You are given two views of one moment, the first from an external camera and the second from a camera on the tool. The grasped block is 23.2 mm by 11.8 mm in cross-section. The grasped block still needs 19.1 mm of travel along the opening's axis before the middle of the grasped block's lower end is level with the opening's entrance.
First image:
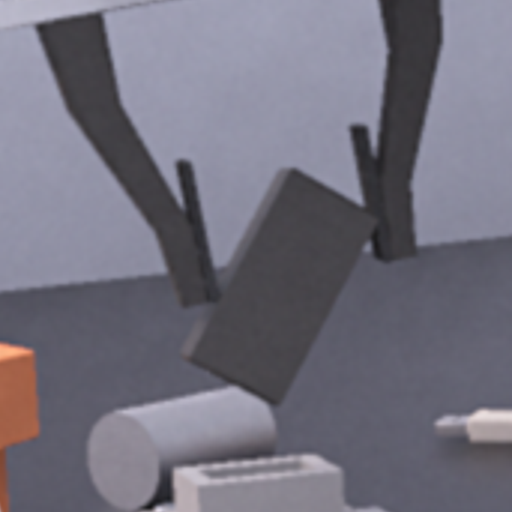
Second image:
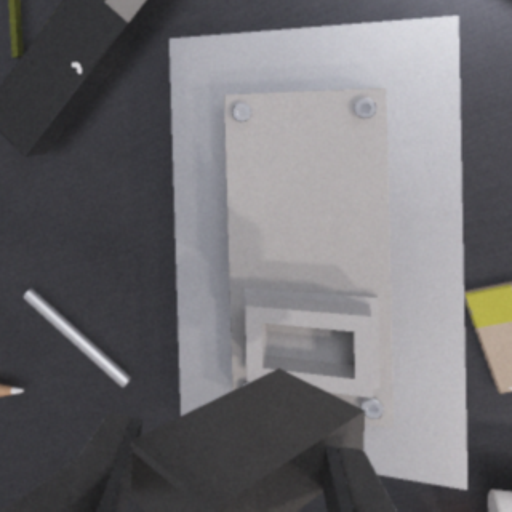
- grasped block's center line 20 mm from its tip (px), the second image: (266, 443)
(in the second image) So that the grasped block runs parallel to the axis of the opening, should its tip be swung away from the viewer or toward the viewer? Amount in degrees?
5.6° away
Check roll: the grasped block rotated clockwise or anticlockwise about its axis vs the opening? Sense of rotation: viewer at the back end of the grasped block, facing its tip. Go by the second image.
clockwise
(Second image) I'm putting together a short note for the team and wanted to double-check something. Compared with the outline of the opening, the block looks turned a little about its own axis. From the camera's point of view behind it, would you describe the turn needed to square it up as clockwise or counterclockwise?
Counterclockwise
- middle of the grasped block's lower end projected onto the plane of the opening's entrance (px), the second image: (323, 375)
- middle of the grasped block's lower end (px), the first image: (228, 382)
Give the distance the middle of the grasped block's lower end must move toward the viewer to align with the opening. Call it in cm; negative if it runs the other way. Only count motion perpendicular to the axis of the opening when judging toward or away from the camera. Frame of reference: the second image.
0.6
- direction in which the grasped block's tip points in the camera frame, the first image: [-0.46, 0.88, -0.09]
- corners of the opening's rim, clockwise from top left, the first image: (197, 470), (301, 459), (317, 468), (211, 479)
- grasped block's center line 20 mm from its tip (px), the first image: (270, 303)
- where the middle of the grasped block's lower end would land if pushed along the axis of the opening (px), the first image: (232, 466)
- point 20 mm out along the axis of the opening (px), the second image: (301, 383)
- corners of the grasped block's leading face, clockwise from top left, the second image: (284, 371), (363, 411), (361, 453), (283, 409)
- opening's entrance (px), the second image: (307, 350)
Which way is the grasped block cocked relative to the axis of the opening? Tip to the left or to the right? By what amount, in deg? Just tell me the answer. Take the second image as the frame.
31.5° right
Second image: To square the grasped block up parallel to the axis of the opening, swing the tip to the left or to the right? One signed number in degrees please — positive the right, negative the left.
-31.5
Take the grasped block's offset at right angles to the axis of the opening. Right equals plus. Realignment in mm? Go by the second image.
-5 mm
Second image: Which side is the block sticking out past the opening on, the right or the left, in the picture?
right
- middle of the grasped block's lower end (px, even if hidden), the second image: (320, 410)
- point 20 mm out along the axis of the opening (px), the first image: (253, 380)
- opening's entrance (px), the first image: (257, 469)
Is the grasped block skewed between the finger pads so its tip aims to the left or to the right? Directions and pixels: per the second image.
right
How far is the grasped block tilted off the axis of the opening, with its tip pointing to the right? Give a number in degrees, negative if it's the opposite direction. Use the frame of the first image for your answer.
-30.4
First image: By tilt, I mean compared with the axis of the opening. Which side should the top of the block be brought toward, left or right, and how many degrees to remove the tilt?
Left, 30.4°
